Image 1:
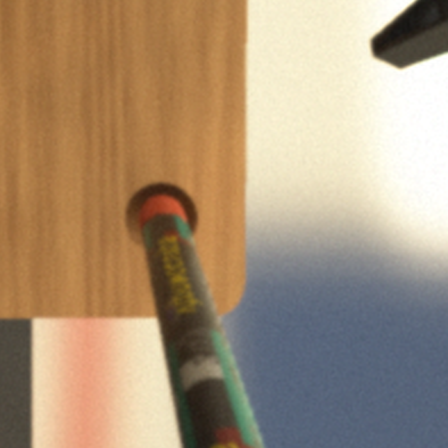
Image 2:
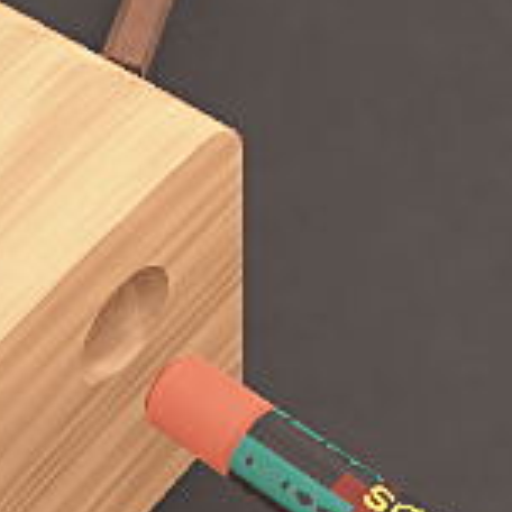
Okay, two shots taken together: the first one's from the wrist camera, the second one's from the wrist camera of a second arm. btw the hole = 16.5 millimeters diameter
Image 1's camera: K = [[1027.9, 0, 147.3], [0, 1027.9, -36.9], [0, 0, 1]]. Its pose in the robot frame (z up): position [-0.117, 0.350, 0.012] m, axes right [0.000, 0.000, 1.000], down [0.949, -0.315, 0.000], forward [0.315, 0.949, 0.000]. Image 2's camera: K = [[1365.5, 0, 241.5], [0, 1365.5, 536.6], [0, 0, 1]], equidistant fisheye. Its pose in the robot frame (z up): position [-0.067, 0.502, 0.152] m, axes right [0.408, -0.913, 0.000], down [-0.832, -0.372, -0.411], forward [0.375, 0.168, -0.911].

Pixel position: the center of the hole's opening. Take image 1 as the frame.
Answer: (161, 218)
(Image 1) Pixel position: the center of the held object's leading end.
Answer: (161, 217)
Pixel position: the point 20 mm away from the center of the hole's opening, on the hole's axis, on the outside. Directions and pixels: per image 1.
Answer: (162, 250)
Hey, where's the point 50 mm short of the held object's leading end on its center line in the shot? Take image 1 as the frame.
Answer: (184, 306)
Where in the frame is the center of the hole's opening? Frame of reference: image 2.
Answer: (125, 325)
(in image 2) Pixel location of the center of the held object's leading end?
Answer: (167, 385)
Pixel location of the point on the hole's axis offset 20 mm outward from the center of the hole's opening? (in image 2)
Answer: (257, 413)
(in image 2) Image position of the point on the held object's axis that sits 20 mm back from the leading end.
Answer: (302, 477)
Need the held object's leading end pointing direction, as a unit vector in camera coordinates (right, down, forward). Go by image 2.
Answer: [-0.77, -0.55, 0.32]
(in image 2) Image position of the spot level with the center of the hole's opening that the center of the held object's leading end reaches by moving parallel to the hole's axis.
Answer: (106, 344)
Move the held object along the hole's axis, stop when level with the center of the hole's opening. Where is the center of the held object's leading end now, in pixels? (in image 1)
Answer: (160, 203)
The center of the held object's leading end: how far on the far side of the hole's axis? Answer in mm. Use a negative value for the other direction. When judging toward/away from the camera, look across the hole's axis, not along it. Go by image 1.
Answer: -3.4
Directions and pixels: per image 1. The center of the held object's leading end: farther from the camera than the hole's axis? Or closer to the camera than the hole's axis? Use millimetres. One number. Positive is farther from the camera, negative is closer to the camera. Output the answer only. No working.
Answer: -3.4
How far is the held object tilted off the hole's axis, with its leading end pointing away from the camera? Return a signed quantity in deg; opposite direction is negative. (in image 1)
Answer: 2
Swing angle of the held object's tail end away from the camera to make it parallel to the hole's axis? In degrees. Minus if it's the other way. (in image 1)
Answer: 2
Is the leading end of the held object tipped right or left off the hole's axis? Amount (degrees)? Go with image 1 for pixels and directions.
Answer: Left, 4°
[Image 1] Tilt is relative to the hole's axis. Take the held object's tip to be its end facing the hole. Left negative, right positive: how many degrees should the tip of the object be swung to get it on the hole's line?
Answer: 4°
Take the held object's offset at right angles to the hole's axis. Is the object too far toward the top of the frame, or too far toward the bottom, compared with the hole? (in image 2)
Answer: Too far toward the bottom
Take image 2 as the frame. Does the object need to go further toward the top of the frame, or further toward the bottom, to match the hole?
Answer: Further toward the top
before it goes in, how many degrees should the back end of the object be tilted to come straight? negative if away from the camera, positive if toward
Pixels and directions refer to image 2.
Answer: -4°
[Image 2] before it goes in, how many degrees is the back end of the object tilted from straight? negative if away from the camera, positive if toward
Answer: +4°
